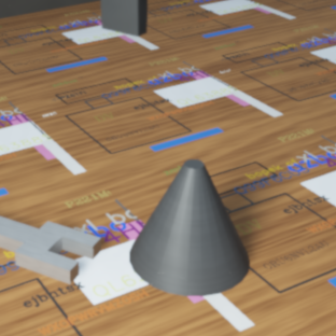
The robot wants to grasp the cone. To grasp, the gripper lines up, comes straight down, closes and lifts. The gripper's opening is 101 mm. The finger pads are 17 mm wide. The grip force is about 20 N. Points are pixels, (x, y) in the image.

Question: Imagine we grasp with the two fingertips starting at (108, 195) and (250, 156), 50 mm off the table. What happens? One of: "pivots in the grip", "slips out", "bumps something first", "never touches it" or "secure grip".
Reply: slips out
